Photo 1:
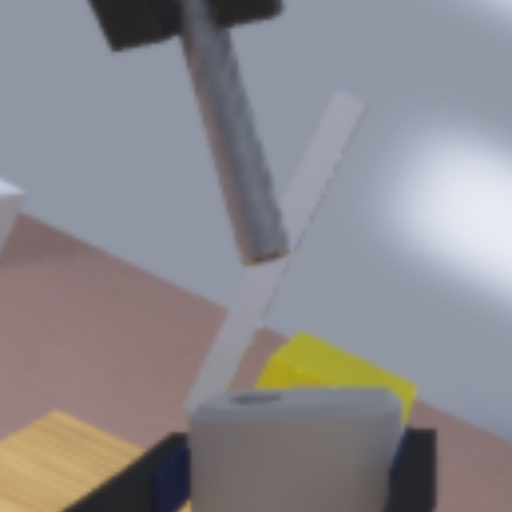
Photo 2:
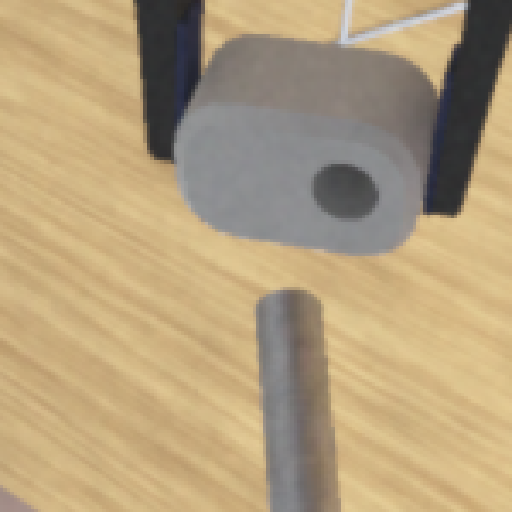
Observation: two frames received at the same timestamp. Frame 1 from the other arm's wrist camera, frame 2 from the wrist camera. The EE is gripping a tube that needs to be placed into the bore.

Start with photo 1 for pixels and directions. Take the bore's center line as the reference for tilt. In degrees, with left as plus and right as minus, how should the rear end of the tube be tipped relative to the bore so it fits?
-14°
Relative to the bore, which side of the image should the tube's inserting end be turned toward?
Left
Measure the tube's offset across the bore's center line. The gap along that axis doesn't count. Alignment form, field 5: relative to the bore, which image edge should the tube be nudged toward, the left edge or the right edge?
Left edge
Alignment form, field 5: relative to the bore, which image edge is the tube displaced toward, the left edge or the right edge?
Right edge
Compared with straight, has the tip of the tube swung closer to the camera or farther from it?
closer
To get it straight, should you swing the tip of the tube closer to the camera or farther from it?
farther
